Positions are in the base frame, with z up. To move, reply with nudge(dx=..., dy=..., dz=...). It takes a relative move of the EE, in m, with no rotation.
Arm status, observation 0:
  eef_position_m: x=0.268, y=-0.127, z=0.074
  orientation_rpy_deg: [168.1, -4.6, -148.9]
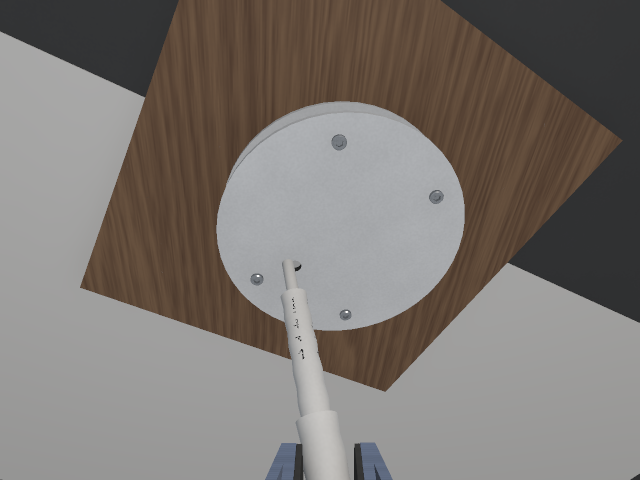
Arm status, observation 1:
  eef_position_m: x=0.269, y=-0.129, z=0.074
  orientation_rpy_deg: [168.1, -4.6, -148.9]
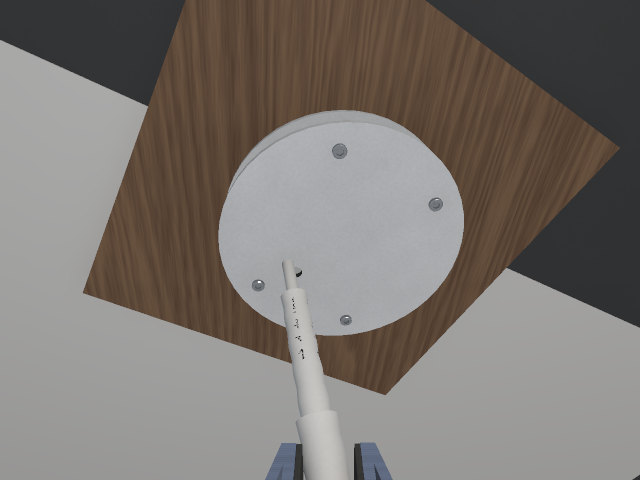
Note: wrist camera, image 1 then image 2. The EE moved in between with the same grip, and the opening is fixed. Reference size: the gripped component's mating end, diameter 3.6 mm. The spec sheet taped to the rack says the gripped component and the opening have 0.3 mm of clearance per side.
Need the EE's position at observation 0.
x=0.268, y=-0.127, z=0.074
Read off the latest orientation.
[168.1, -4.6, -148.9]
